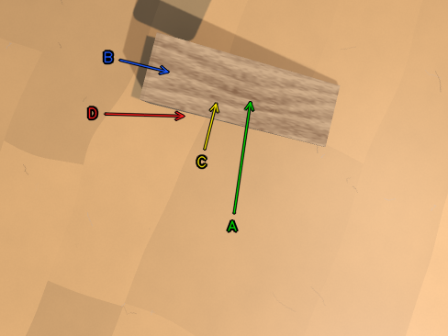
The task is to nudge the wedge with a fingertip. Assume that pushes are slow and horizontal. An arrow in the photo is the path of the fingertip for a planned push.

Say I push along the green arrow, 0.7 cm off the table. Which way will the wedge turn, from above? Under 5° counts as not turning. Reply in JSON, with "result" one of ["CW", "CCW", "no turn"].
{"result": "CCW"}
